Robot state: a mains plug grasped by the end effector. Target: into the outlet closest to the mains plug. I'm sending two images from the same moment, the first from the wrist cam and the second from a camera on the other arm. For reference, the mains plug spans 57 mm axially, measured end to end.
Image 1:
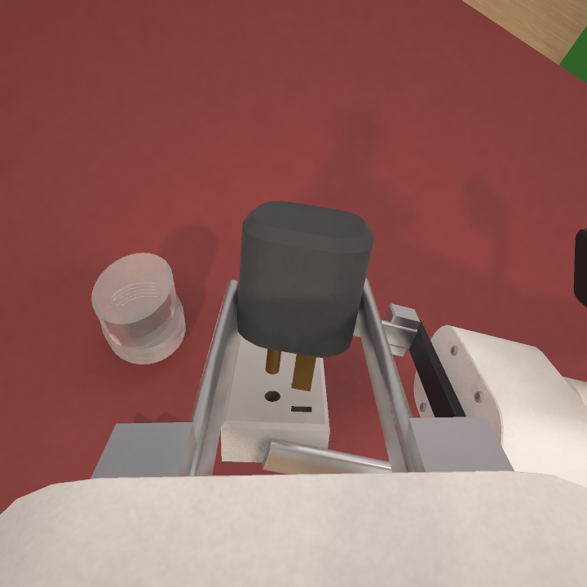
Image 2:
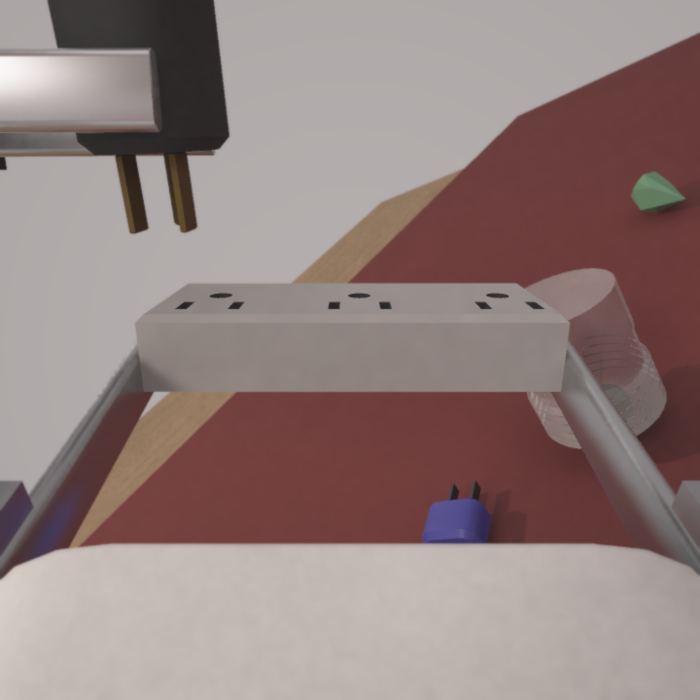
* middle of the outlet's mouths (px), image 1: (287, 396)
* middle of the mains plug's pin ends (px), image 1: (288, 373)
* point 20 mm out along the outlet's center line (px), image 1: (290, 354)
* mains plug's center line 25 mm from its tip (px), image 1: (297, 313)
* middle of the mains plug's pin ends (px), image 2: (174, 227)
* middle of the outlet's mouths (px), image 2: (215, 300)
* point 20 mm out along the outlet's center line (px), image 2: (209, 221)
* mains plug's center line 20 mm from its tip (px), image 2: (160, 141)
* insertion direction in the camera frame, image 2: [0.00, 0.95, 0.31]
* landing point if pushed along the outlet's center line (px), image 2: (181, 300)
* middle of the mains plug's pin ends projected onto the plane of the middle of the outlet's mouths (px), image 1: (286, 413)

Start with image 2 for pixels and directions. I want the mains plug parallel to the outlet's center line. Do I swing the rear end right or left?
right

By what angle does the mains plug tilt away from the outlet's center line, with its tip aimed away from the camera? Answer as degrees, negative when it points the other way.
2.4

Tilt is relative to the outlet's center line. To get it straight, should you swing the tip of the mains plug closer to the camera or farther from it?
closer

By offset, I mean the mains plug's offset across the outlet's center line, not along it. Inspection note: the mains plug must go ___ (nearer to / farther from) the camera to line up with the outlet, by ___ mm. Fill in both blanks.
Nearer to, 3.0 mm

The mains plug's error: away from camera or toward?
Away from the camera.

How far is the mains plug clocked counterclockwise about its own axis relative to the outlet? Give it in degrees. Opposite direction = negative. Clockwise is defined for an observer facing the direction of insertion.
-8.2

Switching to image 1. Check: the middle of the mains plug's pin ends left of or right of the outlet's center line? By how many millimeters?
0.2 mm left
